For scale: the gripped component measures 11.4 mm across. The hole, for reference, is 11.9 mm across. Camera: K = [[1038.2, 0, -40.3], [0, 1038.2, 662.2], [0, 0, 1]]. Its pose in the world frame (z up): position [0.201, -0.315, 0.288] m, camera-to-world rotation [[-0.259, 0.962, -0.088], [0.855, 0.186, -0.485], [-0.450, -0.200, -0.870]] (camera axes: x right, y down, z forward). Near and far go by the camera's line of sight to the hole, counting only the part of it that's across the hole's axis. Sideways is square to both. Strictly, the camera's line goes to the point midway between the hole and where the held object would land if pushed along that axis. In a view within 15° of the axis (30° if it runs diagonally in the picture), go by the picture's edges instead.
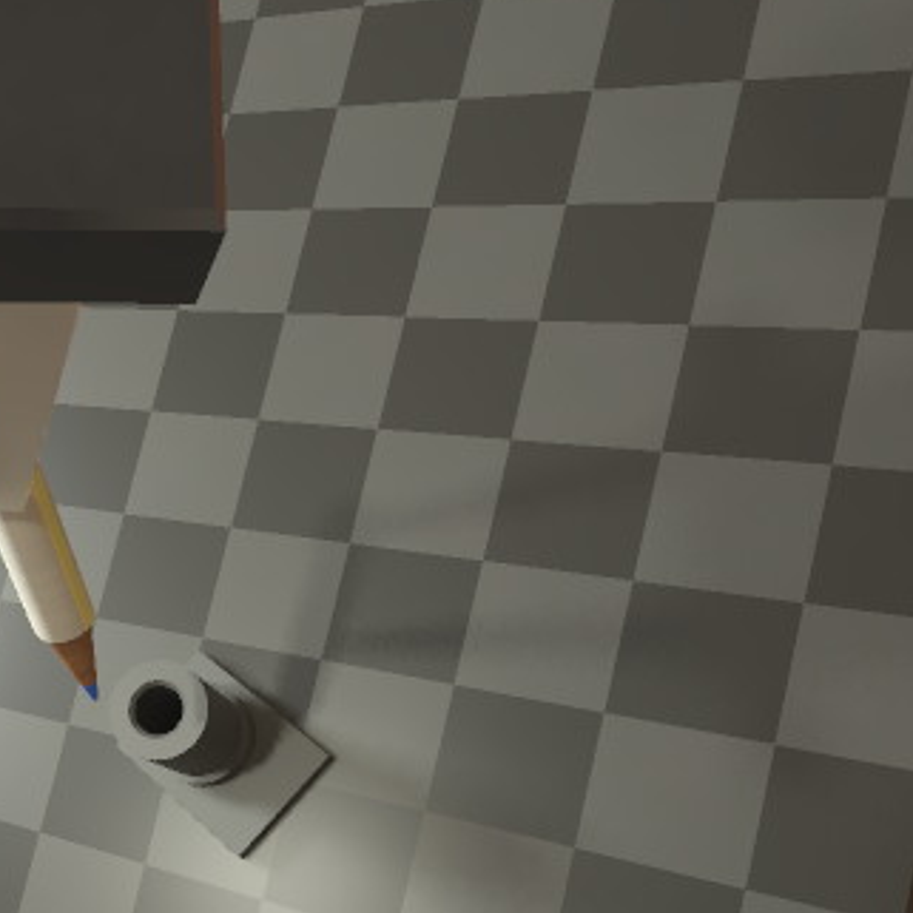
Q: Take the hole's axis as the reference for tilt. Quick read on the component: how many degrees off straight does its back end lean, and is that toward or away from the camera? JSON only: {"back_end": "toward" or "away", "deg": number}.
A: {"back_end": "away", "deg": 15}
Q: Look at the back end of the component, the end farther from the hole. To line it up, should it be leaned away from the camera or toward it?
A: Toward it
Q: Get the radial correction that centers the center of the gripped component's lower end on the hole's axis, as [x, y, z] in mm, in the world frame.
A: [-5.1, -2.9, 0.0]
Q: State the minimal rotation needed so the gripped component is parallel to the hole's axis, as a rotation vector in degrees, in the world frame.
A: [-7, 31, 0]
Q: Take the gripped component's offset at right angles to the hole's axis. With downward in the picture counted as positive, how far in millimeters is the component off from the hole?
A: +4.1 mm
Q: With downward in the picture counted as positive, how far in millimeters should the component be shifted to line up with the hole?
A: -4.1 mm
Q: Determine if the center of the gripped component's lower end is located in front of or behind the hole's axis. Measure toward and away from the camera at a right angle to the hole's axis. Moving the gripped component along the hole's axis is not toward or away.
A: In front
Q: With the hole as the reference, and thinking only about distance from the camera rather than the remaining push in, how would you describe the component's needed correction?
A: Further from the camera
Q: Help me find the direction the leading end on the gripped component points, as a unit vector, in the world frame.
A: [0.51, 0.11, -0.86]
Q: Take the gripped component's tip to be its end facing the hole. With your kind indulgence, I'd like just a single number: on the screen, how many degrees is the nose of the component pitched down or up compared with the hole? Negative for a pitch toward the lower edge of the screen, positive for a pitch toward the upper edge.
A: -27°
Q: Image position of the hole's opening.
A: (157, 709)
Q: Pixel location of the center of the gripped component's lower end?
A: (95, 698)
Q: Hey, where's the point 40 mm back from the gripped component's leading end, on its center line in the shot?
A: (33, 542)
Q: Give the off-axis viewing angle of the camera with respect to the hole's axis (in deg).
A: 19°
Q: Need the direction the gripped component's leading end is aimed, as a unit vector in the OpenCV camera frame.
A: [0.35, 0.68, 0.65]
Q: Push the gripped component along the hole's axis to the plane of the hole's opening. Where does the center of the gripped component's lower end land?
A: (163, 732)
